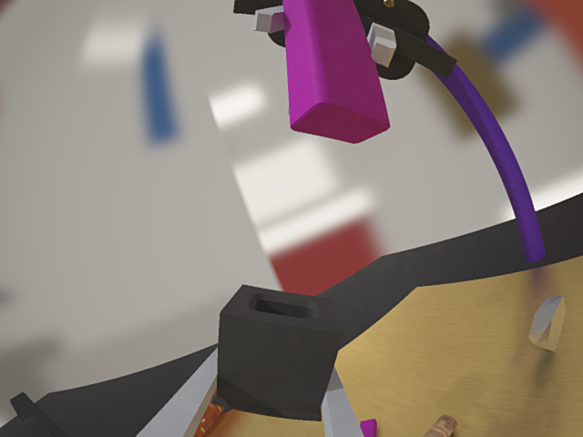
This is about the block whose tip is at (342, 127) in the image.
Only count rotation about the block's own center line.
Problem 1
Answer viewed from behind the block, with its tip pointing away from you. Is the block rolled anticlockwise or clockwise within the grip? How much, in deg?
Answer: 27.7° anticlockwise
